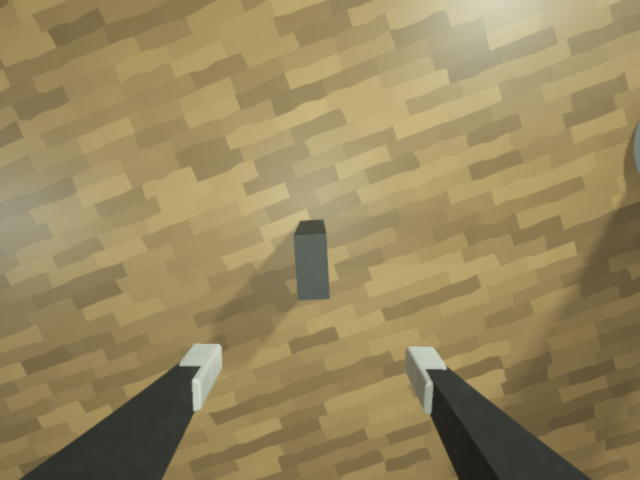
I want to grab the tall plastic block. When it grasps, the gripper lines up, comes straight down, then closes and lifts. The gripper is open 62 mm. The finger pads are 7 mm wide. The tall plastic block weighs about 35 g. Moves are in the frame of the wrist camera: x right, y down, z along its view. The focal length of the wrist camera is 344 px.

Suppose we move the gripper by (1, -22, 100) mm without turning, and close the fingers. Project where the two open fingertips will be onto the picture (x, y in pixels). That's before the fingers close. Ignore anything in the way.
(268, 268) and (366, 270)

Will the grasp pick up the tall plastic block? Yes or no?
Yes

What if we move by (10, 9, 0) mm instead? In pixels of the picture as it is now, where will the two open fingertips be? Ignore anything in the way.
(250, 382) and (433, 385)

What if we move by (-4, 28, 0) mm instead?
(210, 439) and (392, 441)

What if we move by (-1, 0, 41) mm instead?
(245, 326) and (379, 328)

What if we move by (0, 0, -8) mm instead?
(214, 366) and (411, 368)

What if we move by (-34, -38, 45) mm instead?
(175, 243) and (308, 245)

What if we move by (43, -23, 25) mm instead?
(343, 279) and (493, 281)

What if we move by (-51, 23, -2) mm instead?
(68, 428) and (254, 430)
